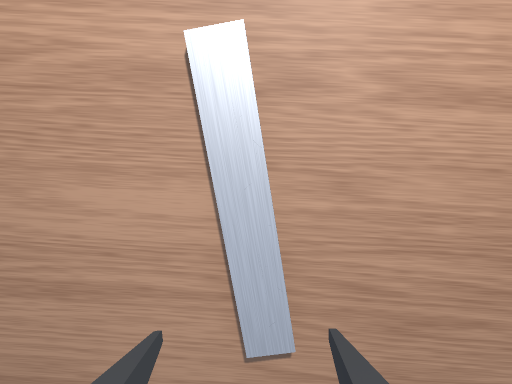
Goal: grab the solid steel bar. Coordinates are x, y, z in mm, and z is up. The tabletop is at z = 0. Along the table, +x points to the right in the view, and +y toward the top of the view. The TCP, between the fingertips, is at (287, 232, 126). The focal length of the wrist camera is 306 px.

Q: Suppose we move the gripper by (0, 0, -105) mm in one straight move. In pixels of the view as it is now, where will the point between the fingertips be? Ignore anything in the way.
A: (253, 239)

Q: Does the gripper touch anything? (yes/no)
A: no

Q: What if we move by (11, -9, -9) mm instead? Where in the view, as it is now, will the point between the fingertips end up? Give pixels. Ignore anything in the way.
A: (271, 339)

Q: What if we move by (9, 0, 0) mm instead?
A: (268, 335)
